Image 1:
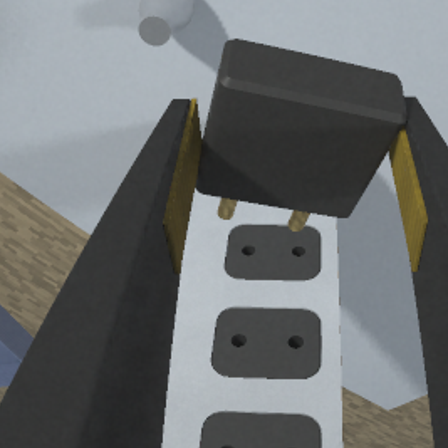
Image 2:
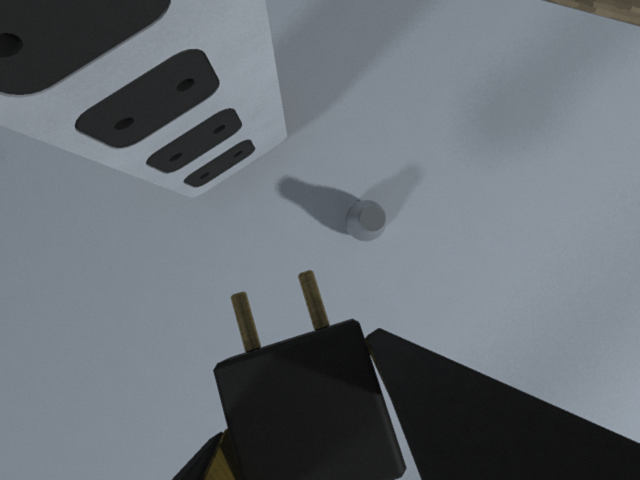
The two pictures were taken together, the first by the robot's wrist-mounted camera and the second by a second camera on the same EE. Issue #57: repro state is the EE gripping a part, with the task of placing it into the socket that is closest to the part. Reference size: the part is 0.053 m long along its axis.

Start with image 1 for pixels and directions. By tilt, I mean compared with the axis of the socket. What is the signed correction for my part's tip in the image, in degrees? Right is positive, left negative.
14°
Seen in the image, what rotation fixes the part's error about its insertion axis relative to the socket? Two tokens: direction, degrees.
clockwise 2
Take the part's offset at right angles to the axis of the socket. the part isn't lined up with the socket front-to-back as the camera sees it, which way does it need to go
forward, toward the camera
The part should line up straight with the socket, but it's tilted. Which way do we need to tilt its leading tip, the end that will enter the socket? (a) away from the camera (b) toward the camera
b
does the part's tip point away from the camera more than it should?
yes
